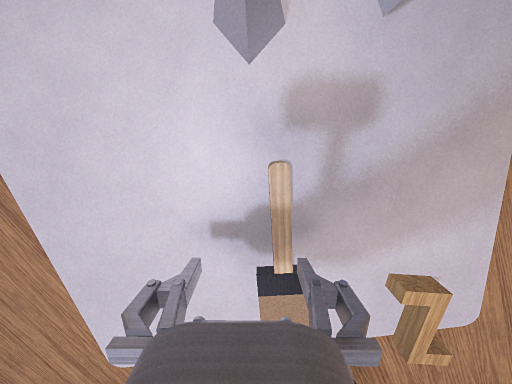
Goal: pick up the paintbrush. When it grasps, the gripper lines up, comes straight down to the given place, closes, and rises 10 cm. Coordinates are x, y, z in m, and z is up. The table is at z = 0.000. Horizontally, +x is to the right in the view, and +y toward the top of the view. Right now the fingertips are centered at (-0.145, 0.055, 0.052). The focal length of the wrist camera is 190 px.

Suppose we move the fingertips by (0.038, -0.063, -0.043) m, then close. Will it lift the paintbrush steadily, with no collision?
Yes.
